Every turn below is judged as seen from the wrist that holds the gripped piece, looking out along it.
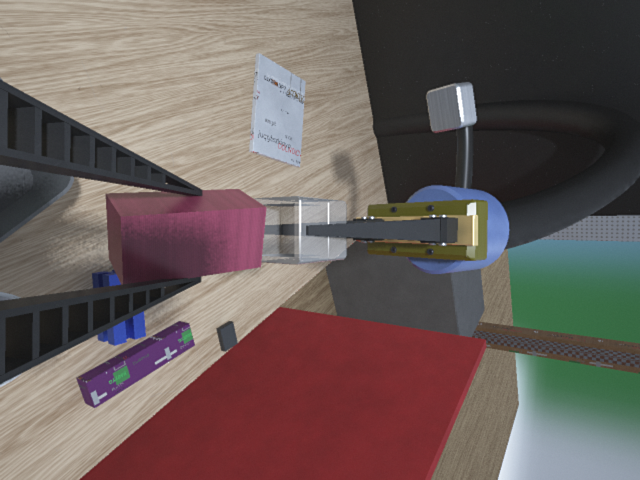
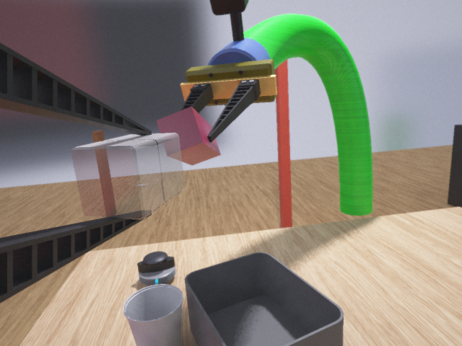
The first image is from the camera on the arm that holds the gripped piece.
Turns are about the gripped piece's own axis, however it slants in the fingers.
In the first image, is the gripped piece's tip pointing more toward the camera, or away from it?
away

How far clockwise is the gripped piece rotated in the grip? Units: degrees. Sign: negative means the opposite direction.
21
